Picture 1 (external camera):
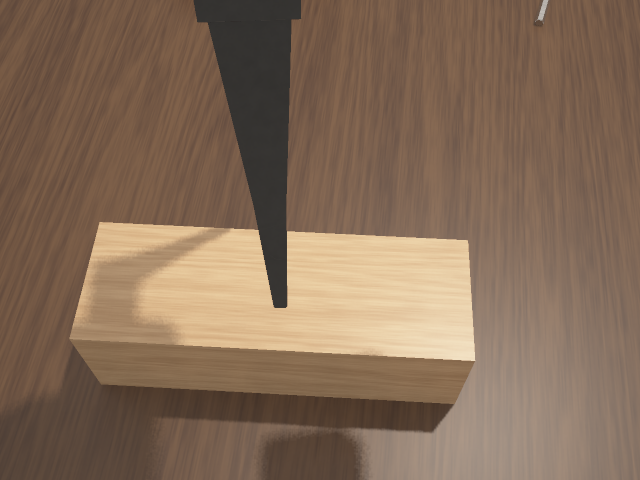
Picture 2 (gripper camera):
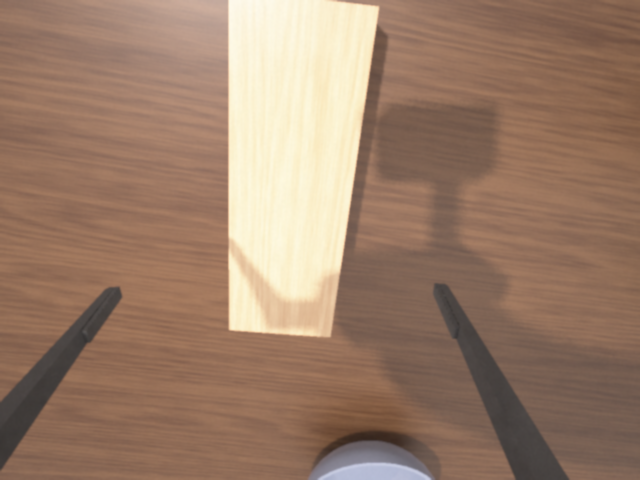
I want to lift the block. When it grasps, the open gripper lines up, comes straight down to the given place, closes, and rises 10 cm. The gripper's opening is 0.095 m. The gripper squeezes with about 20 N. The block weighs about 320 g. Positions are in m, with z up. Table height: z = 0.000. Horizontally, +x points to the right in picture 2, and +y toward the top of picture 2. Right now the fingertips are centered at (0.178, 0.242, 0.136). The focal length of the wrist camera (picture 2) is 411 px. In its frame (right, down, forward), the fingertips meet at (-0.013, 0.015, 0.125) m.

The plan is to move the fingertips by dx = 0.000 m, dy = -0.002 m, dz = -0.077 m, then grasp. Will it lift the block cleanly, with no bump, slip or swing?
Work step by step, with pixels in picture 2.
Open fingertips: (190, 200) and (390, 198)
Their height above the table: 0.059 m
Way in: clear.
Between the pads: nothing. They close 0.006 m short of it.
Answer: No.
